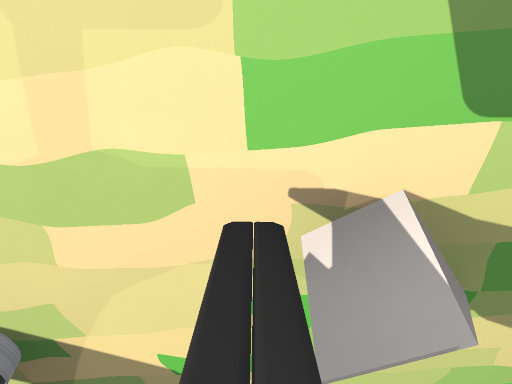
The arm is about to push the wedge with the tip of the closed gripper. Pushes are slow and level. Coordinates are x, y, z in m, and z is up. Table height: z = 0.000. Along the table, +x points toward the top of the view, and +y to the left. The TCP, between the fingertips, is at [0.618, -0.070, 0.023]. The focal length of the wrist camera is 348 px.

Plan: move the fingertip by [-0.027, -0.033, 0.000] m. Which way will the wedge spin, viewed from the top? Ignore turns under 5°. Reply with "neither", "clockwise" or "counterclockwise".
neither

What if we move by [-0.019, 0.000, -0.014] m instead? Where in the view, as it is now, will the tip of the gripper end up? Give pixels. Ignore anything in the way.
[254, 236]

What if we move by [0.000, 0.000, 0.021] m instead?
[252, 299]

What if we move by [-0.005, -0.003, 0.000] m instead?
[263, 238]
